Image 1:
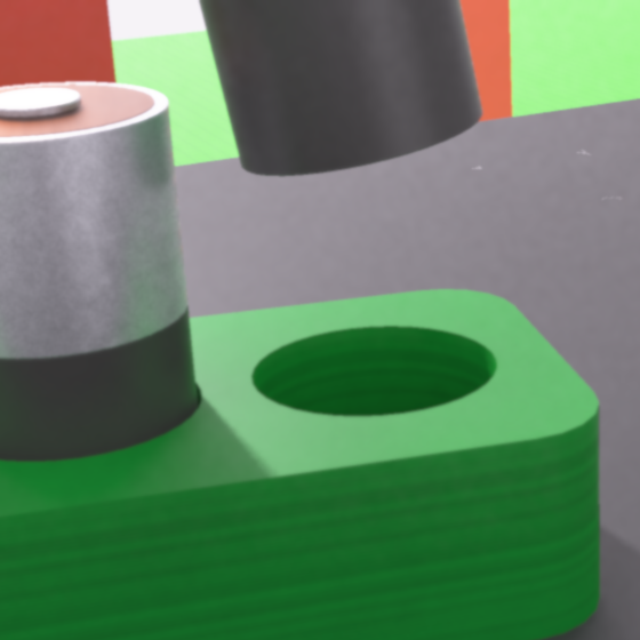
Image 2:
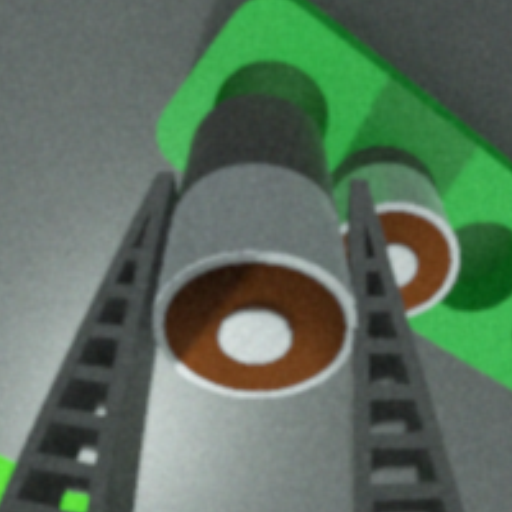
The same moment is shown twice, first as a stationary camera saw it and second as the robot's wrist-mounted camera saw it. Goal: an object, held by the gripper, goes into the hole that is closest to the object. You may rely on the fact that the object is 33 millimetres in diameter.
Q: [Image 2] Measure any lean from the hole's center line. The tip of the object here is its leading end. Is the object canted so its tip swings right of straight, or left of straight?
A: Left
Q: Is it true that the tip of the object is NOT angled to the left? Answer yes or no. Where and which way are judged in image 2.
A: no
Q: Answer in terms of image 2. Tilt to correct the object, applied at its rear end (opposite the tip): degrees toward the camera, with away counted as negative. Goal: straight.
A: 6°
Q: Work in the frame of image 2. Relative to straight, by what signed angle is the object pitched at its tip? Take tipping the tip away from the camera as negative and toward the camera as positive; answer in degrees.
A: +6°
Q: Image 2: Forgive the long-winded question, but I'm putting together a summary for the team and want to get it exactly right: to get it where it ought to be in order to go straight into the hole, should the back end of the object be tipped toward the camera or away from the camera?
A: Toward
